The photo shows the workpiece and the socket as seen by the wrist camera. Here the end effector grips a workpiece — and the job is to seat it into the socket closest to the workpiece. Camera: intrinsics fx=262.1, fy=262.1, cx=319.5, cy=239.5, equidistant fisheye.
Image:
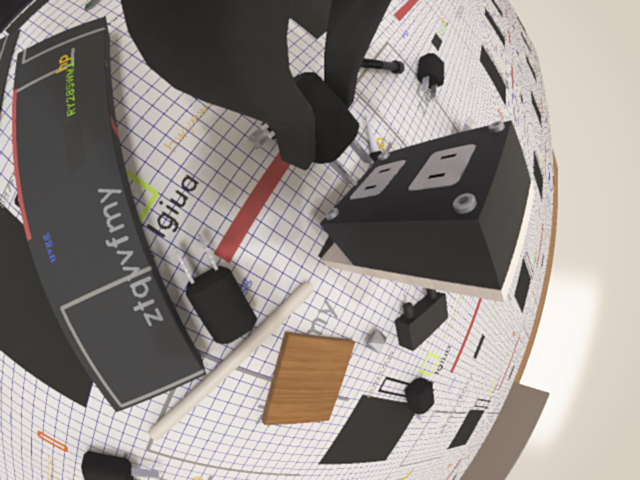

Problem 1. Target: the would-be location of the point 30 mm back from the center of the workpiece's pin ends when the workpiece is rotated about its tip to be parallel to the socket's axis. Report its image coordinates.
[320, 118]

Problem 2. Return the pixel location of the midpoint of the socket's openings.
[377, 178]

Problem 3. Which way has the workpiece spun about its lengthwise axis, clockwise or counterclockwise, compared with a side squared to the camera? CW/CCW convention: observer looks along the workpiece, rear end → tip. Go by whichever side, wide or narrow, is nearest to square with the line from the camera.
Counterclockwise

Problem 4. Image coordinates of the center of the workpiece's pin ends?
[360, 173]

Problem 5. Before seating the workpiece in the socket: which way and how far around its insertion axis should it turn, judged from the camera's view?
counterclockwise 16°

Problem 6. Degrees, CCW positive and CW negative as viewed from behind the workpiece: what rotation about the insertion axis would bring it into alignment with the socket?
16°

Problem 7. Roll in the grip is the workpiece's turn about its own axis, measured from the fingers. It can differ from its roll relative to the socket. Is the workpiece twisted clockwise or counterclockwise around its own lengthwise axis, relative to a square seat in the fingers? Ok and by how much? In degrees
Clockwise, 15 deg

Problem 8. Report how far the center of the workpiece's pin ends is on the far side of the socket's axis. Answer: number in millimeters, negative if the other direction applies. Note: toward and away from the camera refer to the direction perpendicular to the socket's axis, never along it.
+1.5

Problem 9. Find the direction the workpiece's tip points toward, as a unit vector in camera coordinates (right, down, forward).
[0.63, 0.49, 0.60]

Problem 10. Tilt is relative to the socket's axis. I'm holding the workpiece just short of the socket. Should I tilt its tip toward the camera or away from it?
Toward the camera.

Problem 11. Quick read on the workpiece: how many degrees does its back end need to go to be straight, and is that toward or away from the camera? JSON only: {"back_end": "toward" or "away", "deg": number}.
{"back_end": "away", "deg": 17}

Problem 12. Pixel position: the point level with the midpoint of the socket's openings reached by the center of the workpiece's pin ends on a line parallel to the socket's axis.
[368, 183]

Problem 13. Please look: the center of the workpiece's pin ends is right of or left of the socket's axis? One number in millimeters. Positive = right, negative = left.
-4.8

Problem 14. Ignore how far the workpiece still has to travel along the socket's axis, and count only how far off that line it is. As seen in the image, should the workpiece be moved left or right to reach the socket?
Right

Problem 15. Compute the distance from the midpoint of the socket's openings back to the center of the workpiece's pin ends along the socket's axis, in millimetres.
6.2 mm

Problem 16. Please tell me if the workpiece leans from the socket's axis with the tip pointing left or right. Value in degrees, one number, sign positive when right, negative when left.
+4

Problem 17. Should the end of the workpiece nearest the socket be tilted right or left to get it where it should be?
left

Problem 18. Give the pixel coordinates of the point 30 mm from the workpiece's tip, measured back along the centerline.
[318, 125]

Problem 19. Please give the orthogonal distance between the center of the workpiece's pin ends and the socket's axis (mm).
5.0 mm
